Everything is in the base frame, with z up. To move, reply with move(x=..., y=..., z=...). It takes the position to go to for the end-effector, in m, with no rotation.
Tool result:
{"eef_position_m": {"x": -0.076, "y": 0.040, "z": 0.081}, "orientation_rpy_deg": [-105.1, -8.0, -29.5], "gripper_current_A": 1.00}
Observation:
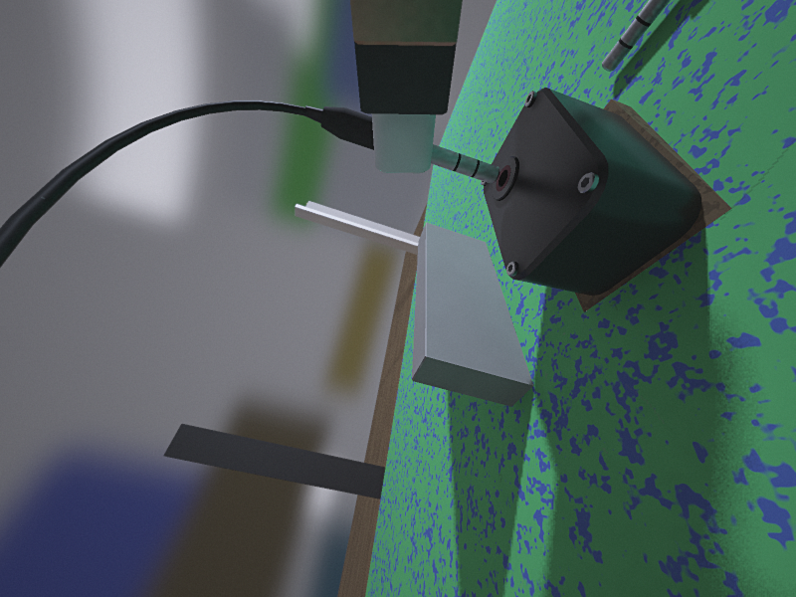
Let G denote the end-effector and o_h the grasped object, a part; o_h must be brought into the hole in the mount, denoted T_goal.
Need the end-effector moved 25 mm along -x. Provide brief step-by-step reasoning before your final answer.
Now at {"x": -0.076, "y": 0.040, "z": 0.081}
Move by {"x": -0.025, "y": 0.000, "z": 0.000}
x: -0.076 - 0.025 = -0.101
y: 0.040 + 0.000 = 0.040
z: 0.081 + 0.000 = 0.081
Answer: move(x=-0.101, y=0.040, z=0.081)
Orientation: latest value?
[-105.1, -8.0, -29.5]
